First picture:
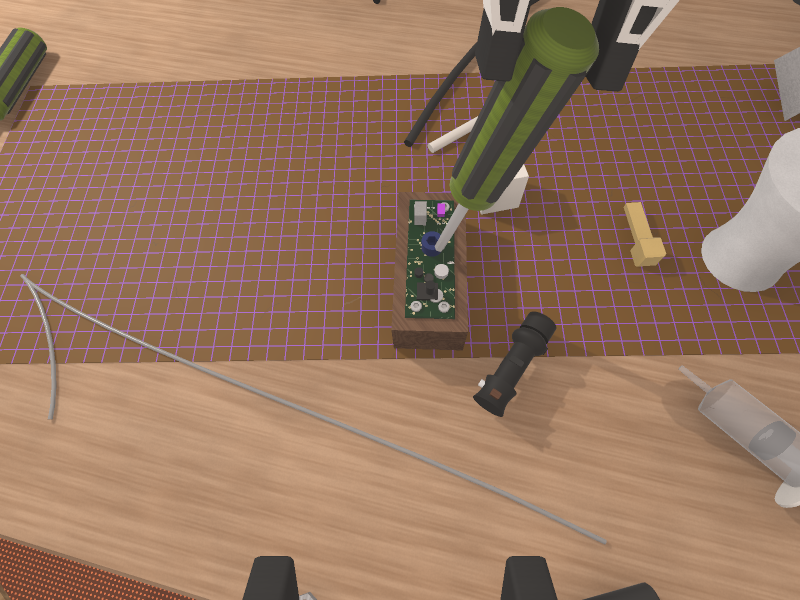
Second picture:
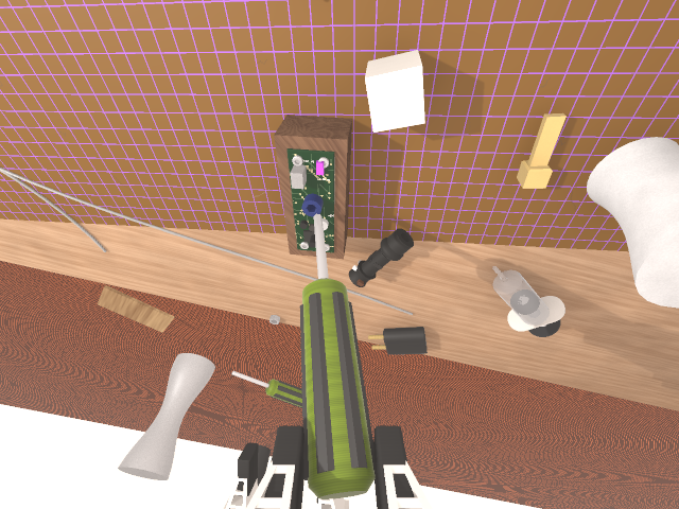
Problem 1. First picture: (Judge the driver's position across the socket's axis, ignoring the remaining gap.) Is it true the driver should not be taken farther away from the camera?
No
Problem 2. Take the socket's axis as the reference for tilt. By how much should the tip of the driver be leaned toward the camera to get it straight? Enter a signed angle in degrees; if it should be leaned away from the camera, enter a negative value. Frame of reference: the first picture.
3°
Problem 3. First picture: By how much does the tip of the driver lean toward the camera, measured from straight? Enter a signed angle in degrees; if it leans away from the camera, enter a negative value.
-3°
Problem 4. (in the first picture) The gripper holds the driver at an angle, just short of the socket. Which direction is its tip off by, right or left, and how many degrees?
Left, 13 degrees
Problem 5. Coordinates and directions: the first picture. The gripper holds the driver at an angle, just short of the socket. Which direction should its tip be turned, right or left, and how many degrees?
Right, 13 degrees
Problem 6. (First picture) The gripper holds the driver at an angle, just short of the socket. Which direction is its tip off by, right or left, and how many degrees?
Left, 13 degrees
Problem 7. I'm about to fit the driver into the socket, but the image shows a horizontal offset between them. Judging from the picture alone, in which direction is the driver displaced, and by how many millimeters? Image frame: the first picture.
Right, 3.7 mm.
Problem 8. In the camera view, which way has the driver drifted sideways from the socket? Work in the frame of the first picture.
To the right
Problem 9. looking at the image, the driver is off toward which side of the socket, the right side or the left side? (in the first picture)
the right side
